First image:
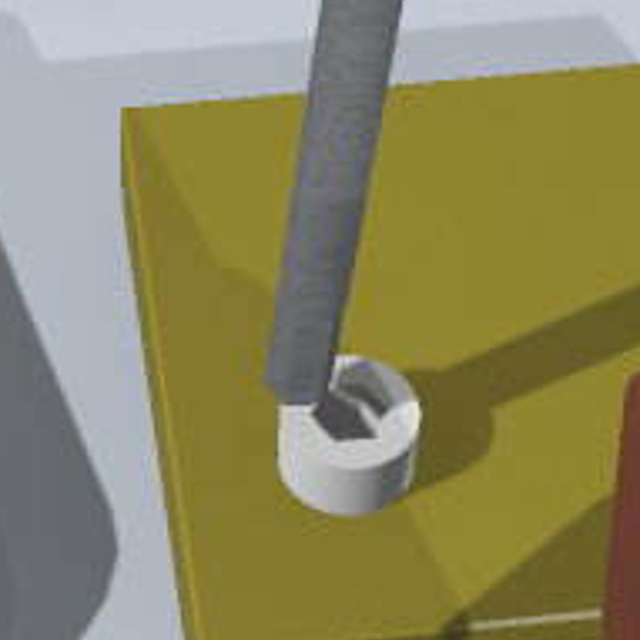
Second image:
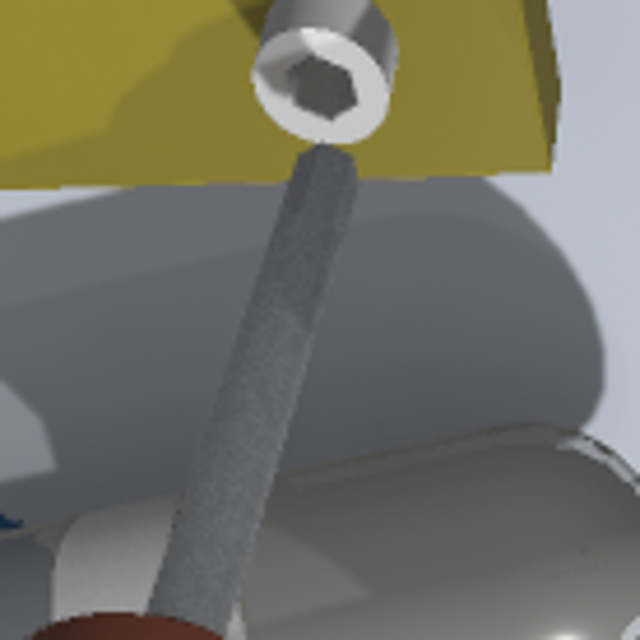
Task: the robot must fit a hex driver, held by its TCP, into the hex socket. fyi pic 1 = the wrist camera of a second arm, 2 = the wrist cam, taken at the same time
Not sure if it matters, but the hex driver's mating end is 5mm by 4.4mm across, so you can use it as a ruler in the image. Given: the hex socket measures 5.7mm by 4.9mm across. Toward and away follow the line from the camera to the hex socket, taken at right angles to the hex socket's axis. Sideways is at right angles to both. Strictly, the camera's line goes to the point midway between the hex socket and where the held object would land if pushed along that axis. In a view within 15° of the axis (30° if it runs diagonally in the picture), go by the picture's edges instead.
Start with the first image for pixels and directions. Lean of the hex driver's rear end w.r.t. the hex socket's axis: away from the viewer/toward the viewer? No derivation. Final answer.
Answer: away
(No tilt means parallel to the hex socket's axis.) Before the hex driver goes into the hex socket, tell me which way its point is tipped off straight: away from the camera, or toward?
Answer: Toward
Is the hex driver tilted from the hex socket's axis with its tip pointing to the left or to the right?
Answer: left
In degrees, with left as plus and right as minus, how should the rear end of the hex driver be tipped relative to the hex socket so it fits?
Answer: +4°
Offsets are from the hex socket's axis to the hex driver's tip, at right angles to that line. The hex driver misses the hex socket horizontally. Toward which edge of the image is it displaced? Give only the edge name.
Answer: left
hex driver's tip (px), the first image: [297, 383]
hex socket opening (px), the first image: [350, 410]
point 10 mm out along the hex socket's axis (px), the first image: [358, 327]
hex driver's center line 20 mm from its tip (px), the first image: [328, 197]
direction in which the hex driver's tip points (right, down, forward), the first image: [-0.05, 0.69, 0.72]
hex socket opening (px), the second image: [321, 88]
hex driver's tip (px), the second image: [329, 167]
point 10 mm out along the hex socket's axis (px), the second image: [302, 166]
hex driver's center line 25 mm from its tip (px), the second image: [267, 364]
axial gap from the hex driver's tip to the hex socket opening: 0.44 cm
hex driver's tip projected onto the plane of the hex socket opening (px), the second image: [336, 134]
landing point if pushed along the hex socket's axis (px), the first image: [294, 419]
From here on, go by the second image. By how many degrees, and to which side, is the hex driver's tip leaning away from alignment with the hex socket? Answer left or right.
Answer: 3 degrees, right
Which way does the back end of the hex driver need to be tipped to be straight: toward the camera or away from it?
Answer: The back end needs to be tipped away from the camera.
